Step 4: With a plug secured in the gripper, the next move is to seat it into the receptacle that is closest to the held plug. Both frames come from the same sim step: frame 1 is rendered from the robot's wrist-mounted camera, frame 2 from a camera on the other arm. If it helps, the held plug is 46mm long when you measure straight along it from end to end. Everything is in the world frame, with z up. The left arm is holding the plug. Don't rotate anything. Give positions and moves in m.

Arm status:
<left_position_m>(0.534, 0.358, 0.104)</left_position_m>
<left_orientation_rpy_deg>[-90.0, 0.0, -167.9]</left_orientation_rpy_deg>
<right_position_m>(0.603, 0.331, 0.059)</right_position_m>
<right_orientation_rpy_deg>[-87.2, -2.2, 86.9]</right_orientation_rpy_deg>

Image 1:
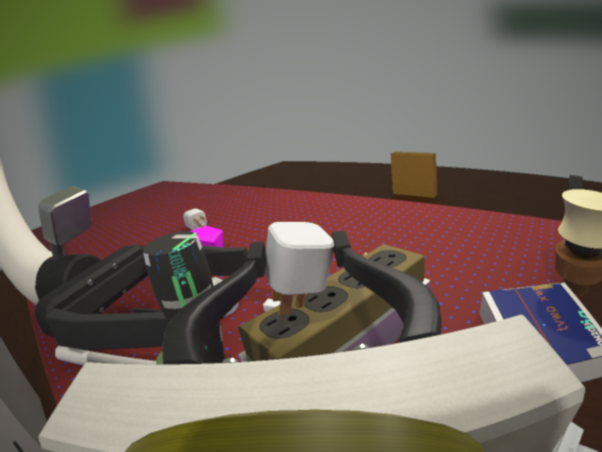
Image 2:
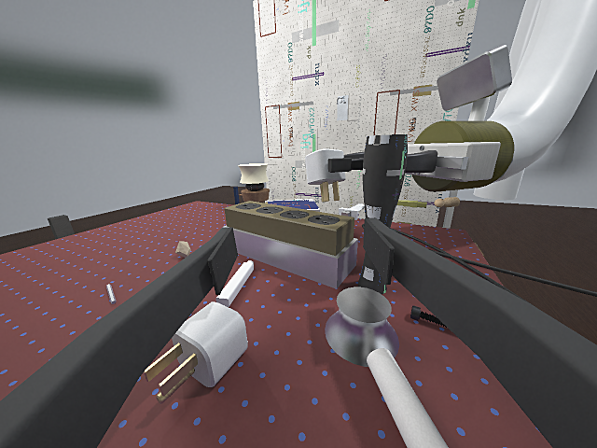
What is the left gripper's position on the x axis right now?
0.534 m
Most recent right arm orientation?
[-87.2, -2.2, 86.9]
